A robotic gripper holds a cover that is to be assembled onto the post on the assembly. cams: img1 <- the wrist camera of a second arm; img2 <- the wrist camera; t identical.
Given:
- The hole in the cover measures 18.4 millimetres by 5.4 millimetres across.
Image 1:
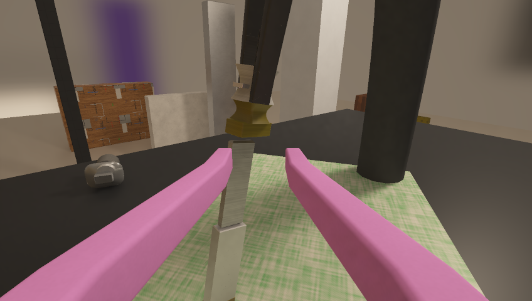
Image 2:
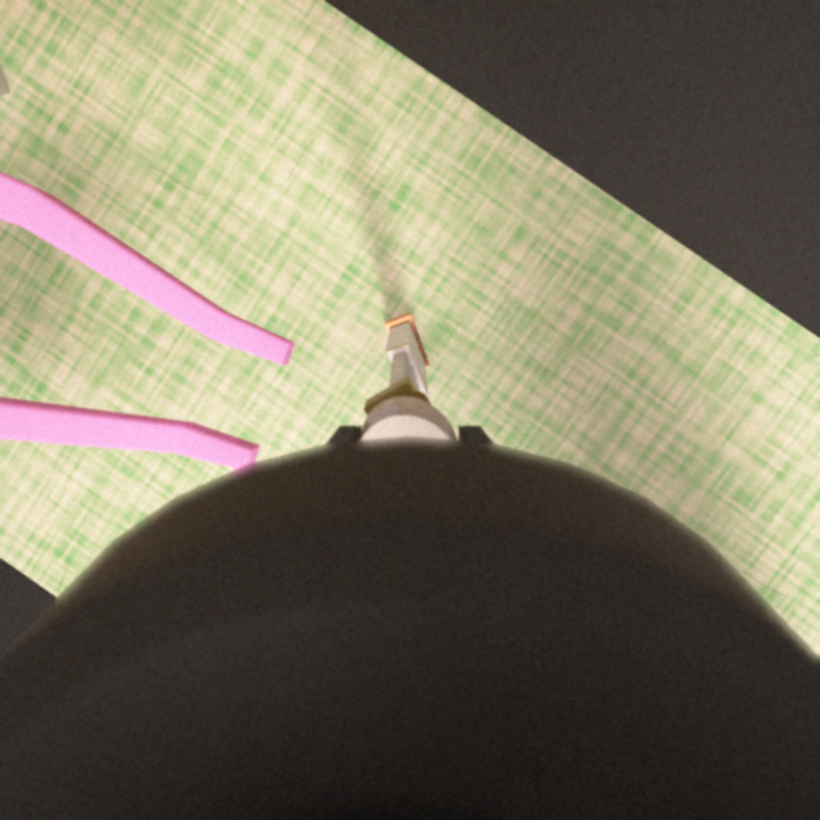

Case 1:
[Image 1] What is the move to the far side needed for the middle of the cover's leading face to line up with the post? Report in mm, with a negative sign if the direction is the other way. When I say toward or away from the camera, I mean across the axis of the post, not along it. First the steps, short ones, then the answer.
Image 1: leading end at [248, 134], post at [242, 140]
Image 2: leading end at [410, 426], post at [406, 412]
Let g be the gap along the axis, d the offset away from image 1's camera, and s the offset to the right in image 1
s ≈ 3.1 mm
In image 1 it looks 4.5 mm out along the axis: 0.98 g + 0.21 d = 4.5
In image 2 it looks 1.2 mm across the axis (right is positive): 0.96 d - 0.27 s = 1.2
Solving: g = 4.1 mm, d = 2.1 mm
Final answer: -2.1
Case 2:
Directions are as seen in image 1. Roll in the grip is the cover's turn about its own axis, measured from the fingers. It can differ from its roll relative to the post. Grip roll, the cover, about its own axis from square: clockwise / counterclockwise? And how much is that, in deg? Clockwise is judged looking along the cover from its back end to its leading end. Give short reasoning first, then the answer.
Across its leading end, its midline runs from [239, 131] to [256, 137]
Square in the fingers, that would run from [245, 131] to [251, 136]
So it's rolled about 31° counterclockwise
Final answer: 31 degrees counterclockwise
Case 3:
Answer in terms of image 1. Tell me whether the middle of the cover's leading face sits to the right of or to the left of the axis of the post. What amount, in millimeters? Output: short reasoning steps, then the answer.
Leading end at [248, 134], post at [242, 140]
Gap along the axis ≈ 4.1 mm
Pushed straight on, it lands at [247, 140]
Its miss has a component of 4.7 px right
Scale that way ≈ 1.51 px/mm
Offset = 4.7 / 1.51 = 3.1 mm
Final answer: 3.1 mm right
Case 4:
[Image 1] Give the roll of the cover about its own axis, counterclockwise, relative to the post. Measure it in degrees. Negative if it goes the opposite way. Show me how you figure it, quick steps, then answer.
Across its leading end, its midline runs from [239, 131] to [256, 137]
Matched to the post, that would run from [241, 131] to [255, 137]
So it's rolled about 10° counterclockwise
Final answer: 10
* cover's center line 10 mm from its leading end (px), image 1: [250, 119]
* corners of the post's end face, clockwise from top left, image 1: [231, 139], [250, 139], [252, 140], [233, 140]
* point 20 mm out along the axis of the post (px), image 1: [246, 110]
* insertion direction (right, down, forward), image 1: [-0.16, 0.96, 0.23]
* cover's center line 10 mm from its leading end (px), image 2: [410, 435]
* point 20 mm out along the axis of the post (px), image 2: [405, 429]
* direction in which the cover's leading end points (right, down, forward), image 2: [0.00, -0.24, 0.97]
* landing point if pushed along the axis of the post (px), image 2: [410, 423]
